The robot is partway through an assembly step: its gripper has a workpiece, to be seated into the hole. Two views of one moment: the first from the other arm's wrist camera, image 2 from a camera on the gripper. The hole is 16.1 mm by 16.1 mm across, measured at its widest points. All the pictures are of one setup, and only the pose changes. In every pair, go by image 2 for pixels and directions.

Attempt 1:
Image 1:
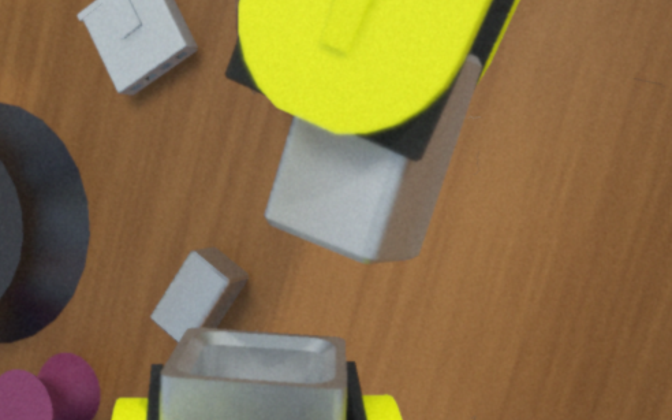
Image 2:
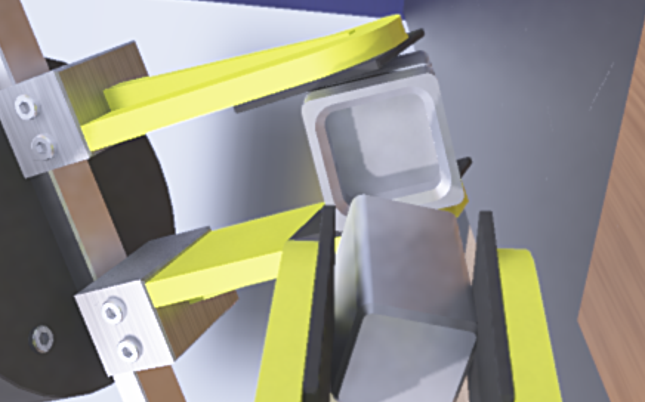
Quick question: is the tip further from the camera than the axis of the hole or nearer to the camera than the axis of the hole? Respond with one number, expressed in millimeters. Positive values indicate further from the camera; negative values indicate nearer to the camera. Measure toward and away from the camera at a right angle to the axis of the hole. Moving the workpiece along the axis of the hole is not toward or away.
9
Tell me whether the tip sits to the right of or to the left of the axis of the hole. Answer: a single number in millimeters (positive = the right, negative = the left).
1
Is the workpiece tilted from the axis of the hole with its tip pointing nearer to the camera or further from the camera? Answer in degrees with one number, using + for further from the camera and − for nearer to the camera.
-14
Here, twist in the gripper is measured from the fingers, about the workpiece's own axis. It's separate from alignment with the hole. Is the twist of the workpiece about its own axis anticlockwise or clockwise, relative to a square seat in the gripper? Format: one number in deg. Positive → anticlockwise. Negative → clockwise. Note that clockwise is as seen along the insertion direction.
-13
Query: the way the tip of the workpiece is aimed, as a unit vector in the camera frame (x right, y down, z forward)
[-0.05, -0.39, 0.92]

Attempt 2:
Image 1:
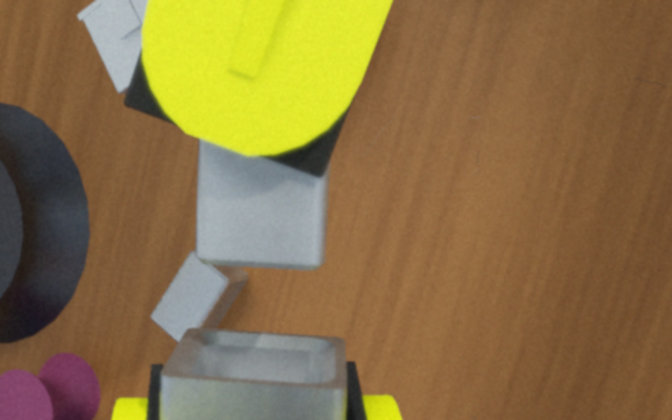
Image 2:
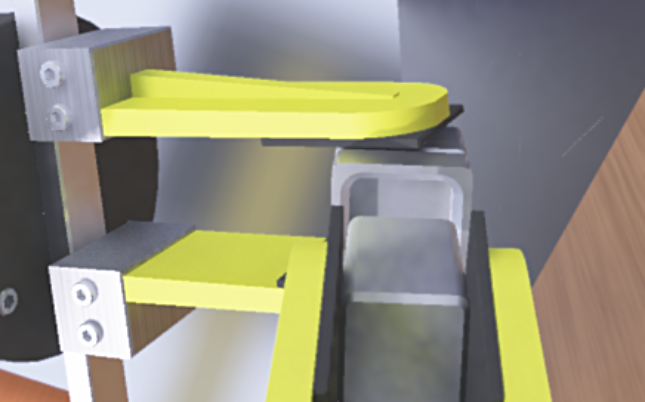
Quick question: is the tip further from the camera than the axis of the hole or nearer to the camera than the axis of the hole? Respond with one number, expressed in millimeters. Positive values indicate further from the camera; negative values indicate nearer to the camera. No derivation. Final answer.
0
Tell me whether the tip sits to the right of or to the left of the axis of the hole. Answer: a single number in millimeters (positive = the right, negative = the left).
0
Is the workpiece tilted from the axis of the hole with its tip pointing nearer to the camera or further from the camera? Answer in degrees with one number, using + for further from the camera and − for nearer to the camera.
0
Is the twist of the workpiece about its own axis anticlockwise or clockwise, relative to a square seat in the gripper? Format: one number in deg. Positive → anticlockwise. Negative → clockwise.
0
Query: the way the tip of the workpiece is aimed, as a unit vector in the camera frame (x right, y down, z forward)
[0.01, -0.20, 0.98]

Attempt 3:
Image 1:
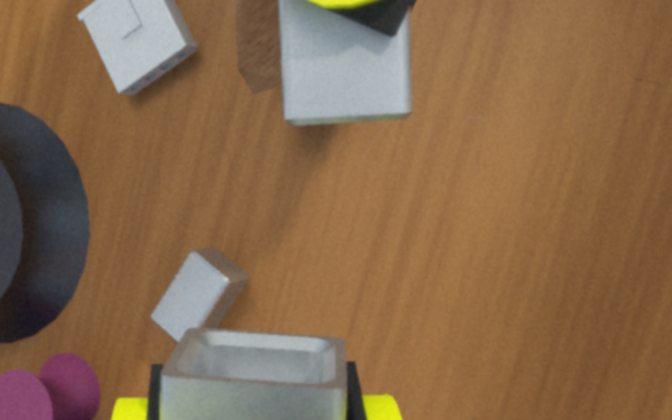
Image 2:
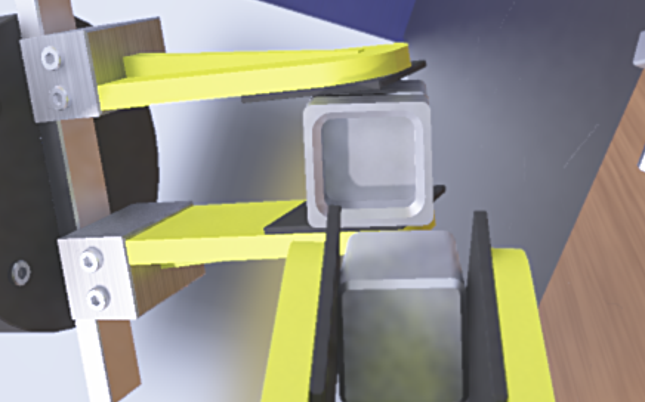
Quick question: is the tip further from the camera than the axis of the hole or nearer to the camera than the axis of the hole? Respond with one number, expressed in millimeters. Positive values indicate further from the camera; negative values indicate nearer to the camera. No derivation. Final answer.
9
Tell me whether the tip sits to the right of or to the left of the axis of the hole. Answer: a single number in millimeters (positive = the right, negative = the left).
6
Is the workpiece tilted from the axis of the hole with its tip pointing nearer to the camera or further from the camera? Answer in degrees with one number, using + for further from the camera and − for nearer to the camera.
5
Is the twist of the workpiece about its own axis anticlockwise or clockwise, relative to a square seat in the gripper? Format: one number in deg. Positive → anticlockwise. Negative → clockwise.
4
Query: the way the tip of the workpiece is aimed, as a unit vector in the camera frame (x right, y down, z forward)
[0.03, -0.05, 1.00]
